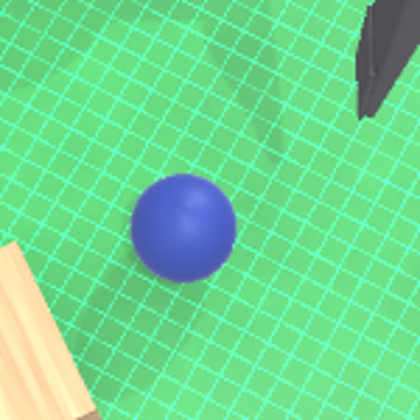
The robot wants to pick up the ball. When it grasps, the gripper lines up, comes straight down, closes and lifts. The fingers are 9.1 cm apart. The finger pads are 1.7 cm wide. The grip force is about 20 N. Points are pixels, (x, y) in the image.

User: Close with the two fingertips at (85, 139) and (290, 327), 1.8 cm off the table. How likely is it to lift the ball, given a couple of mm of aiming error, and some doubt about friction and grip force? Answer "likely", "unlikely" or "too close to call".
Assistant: likely
